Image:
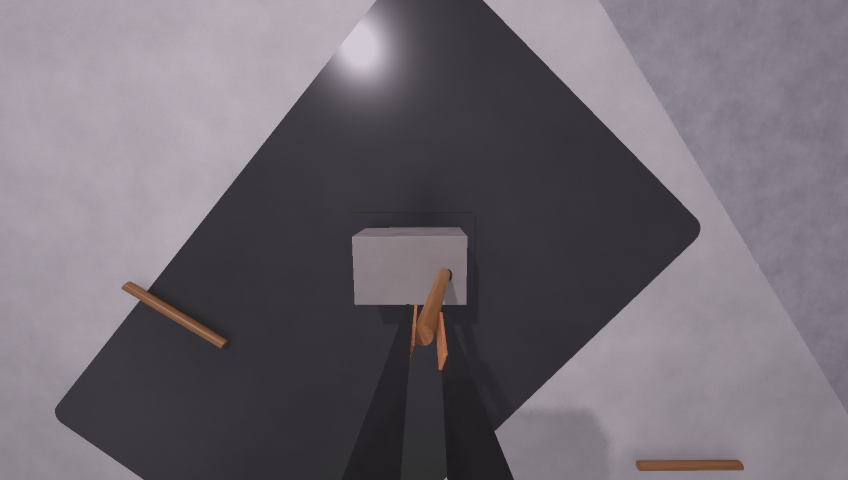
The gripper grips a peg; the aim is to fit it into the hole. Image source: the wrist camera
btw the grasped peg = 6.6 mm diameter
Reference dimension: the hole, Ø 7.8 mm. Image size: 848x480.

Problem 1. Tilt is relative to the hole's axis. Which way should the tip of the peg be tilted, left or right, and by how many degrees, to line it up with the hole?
Left, 8 degrees
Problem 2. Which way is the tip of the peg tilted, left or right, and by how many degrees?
Right, 8 degrees
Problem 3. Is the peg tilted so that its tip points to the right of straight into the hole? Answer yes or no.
yes
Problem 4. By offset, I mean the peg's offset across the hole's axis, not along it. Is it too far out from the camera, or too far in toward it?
Too far in toward the camera, 1 mm.
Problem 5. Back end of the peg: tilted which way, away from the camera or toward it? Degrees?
Toward the camera, 3°
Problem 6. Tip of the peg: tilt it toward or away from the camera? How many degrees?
Toward, 3°
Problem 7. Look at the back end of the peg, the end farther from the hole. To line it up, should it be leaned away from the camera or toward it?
Away
